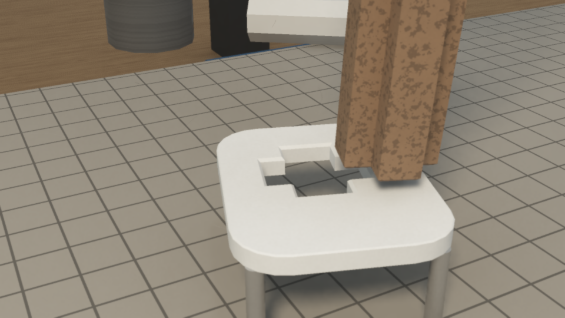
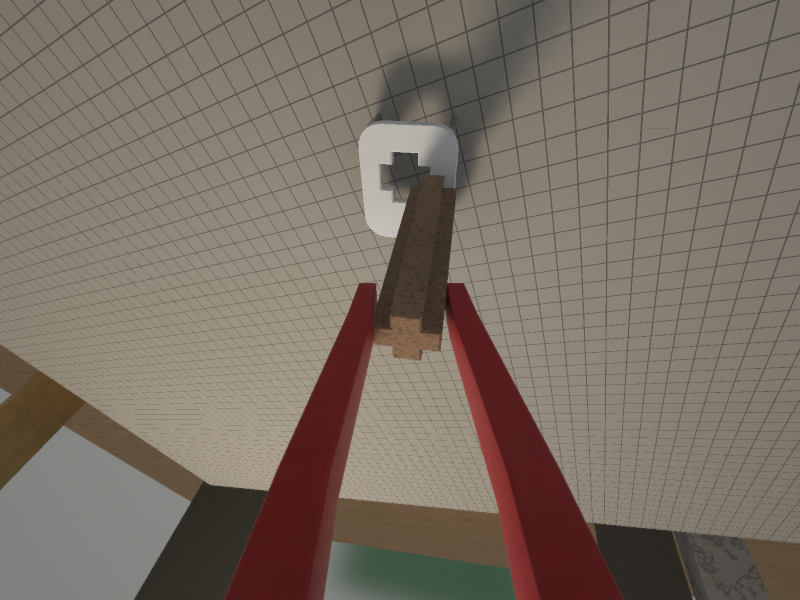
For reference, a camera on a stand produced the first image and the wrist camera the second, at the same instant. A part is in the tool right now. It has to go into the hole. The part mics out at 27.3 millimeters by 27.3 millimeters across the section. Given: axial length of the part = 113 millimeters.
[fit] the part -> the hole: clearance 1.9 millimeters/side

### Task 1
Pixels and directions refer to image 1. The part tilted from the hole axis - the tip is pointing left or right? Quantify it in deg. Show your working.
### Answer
Tip at (384, 157)
30 mm back along its center line: (398, 60)
If it were straight, that would be at (392, 58)
The difference has a component of 6.1 px right
At about 3.76 px/mm, that's 6.1 / 3.76 = 1.6 mm
Its rear end leans asin(1.6 / 30) = 3° that way, so its tip points left
=> Left, 3 degrees

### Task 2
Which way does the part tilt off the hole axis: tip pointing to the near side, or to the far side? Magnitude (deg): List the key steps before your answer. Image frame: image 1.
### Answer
If it were straight, the part would be seen about 64° from end-on
It's seen about 62° from end-on
Its rear end leans 64 - 62 = 2° to the near side, so its tip points to the far side
=> Far side, 2 degrees

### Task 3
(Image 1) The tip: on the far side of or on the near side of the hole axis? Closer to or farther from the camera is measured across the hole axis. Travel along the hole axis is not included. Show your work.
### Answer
Image 1: tip at (384, 157), hole at (315, 167)
Image 2: tip at (433, 195), hole at (404, 178)
Let g be the gap along the axis, d the offset away from image 1's camera, and s the offset to the right in image 1
s ≈ 20.2 mm
In image 1 it looks 3.4 mm out along the axis: 0.89 g + 0.46 d - 0.03 s = 3.4
In image 2 it looks 1.0 mm out along the axis: 0.43 g - 0.89 d - 0.15 s = 1.0
Solving: g = 5.5 mm, d = -1.9 mm
=> Near side

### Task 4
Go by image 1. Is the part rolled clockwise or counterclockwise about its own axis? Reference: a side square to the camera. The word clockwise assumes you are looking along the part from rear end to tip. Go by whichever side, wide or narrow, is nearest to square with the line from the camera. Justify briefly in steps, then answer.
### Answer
Across its tip, its midline runs from (341, 159) to (426, 156)
Square to the camera, that would run from (341, 151) to (429, 163)
So it's rolled about 20° counterclockwise
=> Counterclockwise

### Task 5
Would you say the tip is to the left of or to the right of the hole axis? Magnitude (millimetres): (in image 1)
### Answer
Right, 20.2 mm

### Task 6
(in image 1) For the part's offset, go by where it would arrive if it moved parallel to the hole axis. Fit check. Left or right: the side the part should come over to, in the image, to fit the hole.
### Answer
Left
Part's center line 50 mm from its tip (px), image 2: (424, 243)
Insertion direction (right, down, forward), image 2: [0.20, -0.66, 0.72]
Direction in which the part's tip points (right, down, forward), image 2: [0.16, -0.70, 0.69]
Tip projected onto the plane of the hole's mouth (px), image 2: (434, 191)
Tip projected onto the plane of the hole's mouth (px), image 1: (383, 174)

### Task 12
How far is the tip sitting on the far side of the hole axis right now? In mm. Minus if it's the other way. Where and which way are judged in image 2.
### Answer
+0.6

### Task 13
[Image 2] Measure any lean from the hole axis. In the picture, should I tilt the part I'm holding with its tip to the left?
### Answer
No

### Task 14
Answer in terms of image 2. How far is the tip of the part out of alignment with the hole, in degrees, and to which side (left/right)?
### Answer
3 degrees, left
